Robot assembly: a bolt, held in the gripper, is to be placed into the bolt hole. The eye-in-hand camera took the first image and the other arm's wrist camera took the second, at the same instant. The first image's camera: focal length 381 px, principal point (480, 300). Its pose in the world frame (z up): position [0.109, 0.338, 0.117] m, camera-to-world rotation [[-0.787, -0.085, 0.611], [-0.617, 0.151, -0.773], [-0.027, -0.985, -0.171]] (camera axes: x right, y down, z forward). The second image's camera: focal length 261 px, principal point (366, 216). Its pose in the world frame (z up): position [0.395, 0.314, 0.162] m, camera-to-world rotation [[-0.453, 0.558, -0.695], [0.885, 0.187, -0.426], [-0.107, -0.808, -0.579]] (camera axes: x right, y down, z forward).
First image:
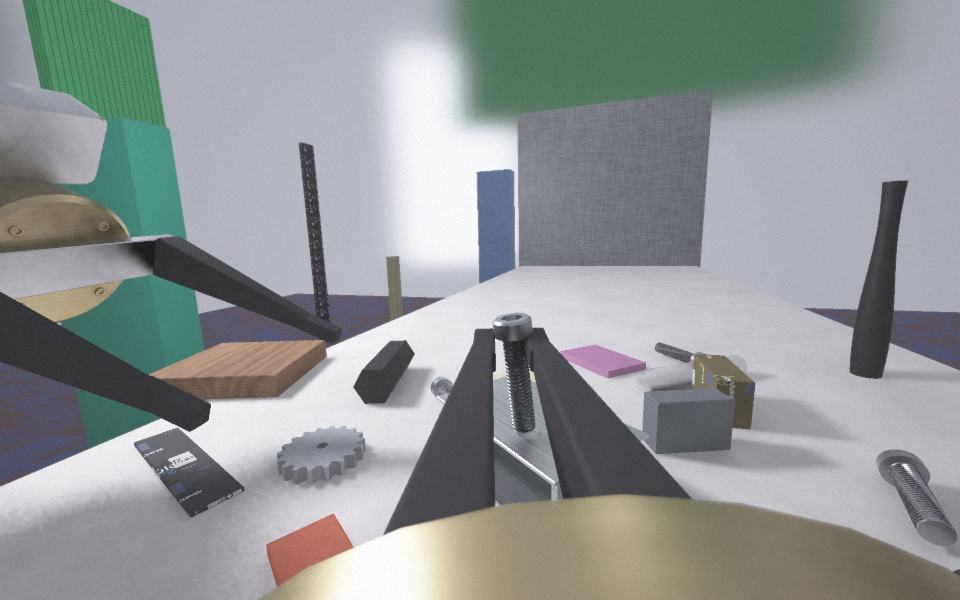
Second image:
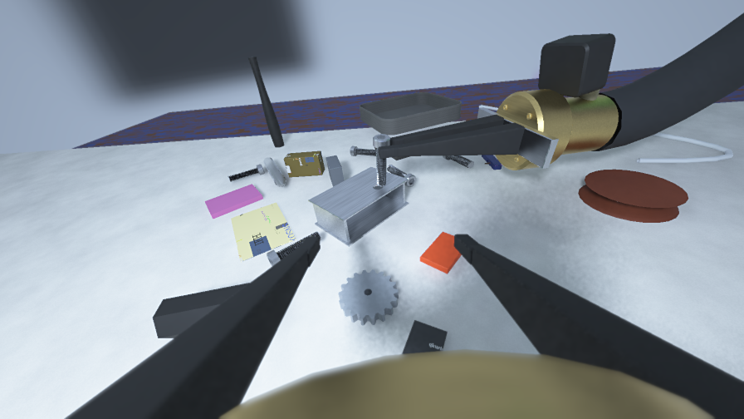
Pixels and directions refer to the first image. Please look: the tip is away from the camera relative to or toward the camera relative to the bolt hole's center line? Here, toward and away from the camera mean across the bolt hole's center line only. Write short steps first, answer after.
The first image: tip at (524, 427), bolt hole at (529, 432)
The second image: tip at (381, 184), bolt hole at (378, 186)
Let g be the gap along the axis, d the offset away from the first image's camera, and s the offset to the right in the first image
s ≈ -2.1 mm
In the first image it looks 1.9 mm out along the axis: 0.87 g + 0.49 d = 1.9
In the second image it looks 3.5 mm across the axis (right is positive): -1.0 d - 0.06 s = 3.5
Solving: g = 4.1 mm, d = -3.4 mm
=> toward
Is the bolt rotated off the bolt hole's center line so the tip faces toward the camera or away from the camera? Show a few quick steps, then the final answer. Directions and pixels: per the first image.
If it were straight, the bolt would be seen about 62° from end-on
It's seen about 58° from end-on
Its top leans 62 - 58 = 4° toward the camera, so its tip points away from the camera
=> away
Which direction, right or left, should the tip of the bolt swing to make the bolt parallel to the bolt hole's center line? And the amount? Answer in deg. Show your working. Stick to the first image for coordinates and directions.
Tip at (524, 427)
30 mm back along its center line: (516, 362)
If it were straight, that would be at (523, 360)
The difference has a component of 7.0 px left
At about 2.46 px/mm, that's 7.0 / 2.46 = 2.8 mm
Its top leans asin(2.8 / 30) = 5° that way, so its tip points right
=> left, 5°
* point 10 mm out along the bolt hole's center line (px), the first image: (529, 411)
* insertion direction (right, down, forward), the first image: [0.03, 0.98, 0.17]
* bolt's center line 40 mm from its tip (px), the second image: (381, 146)
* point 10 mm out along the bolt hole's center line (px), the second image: (377, 178)
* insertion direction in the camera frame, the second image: [0.11, 0.81, 0.58]
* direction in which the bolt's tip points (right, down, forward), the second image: [0.03, 0.76, 0.65]
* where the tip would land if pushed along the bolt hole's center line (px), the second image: (381, 187)
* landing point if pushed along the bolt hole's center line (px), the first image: (524, 436)
